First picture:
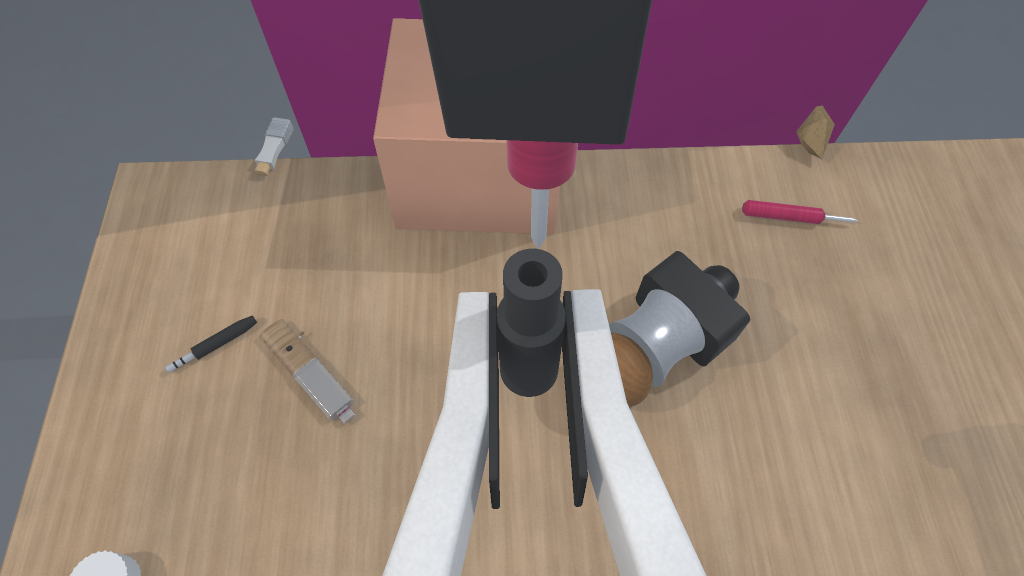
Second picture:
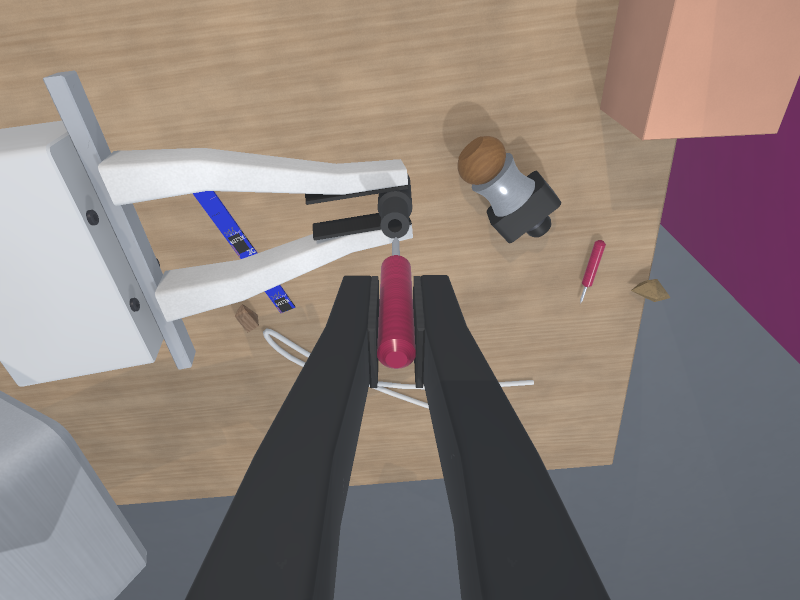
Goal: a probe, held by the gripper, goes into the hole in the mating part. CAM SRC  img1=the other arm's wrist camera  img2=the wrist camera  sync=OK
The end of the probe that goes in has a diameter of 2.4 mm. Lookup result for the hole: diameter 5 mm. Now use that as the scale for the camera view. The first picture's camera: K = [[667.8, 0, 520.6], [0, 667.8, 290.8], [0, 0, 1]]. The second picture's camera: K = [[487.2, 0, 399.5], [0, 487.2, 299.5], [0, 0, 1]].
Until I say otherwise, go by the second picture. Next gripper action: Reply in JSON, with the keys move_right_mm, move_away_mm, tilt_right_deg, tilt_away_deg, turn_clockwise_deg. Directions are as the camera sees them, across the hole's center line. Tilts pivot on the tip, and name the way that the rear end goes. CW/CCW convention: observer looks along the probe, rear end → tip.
{"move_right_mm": -0.3, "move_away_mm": -0.7, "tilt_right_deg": 0, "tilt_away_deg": 0, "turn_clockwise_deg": 0}
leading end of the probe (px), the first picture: (538, 248)
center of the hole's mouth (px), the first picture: (532, 273)
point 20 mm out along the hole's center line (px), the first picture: (535, 202)
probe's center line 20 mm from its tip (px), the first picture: (541, 166)
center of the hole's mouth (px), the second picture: (395, 225)
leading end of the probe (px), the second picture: (395, 237)
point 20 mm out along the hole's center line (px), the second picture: (395, 253)
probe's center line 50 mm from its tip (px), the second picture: (396, 326)
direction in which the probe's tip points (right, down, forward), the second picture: [-0.01, -0.55, 0.83]
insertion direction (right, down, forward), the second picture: [-0.01, -0.56, 0.83]
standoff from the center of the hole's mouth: 7.6 mm
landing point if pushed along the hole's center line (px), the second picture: (395, 227)
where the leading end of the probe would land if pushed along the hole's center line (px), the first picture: (536, 272)
